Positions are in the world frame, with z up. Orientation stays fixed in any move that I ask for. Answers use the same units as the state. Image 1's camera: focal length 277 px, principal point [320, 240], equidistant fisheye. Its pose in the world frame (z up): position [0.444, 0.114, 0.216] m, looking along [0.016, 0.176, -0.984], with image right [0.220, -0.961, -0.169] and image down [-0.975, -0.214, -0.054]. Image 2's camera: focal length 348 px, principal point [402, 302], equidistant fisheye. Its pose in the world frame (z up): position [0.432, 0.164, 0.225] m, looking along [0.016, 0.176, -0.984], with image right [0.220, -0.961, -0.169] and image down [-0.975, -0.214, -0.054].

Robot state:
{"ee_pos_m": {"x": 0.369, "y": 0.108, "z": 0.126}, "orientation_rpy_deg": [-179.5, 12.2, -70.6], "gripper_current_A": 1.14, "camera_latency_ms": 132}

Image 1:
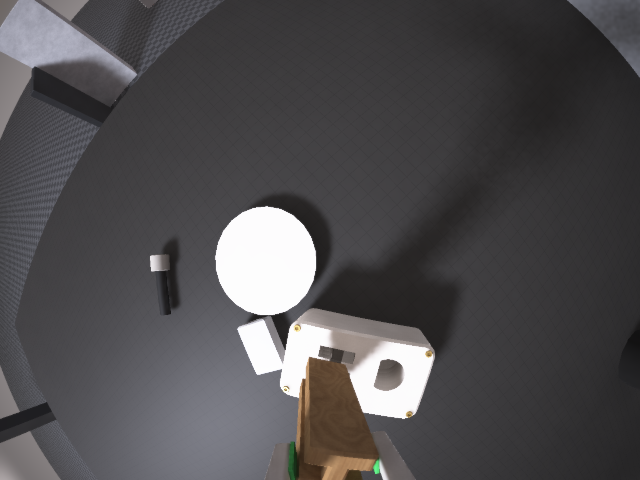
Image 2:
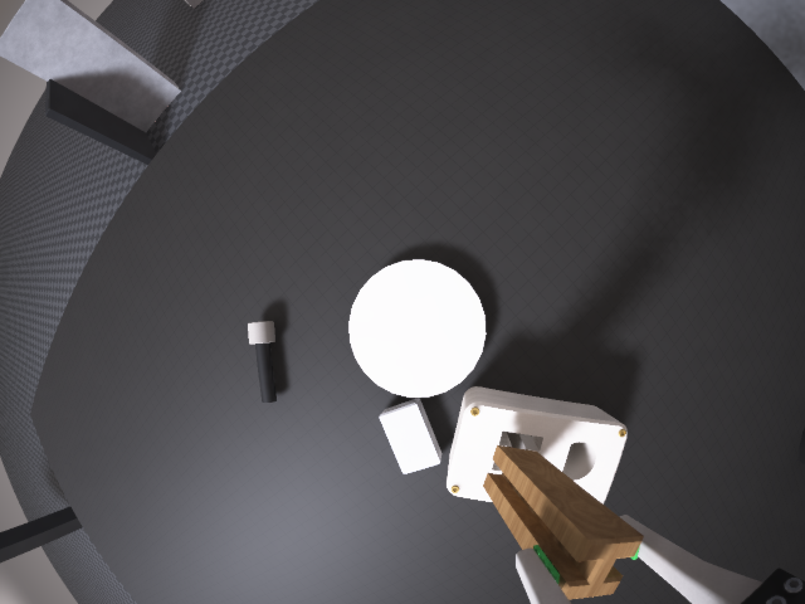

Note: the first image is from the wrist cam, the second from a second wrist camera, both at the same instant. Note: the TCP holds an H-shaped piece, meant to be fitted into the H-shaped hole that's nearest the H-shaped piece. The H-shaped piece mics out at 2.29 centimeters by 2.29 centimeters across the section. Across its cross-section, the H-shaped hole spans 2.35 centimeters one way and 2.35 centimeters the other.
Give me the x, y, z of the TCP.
{"x": 0.369, "y": 0.108, "z": 0.126}
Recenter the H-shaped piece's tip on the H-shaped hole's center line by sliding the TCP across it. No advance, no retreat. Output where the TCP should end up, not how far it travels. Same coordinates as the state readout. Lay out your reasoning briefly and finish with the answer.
Now at {"x": 0.369, "y": 0.108, "z": 0.126}
Move by {"x": 0.004, "y": -0.005, "z": 0.000}
x: 0.369 + 0.004 = 0.373
y: 0.108 - 0.005 = 0.103
z: 0.126 + 0.000 = 0.126
Final answer: {"x": 0.373, "y": 0.103, "z": 0.126}
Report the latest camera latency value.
132 ms
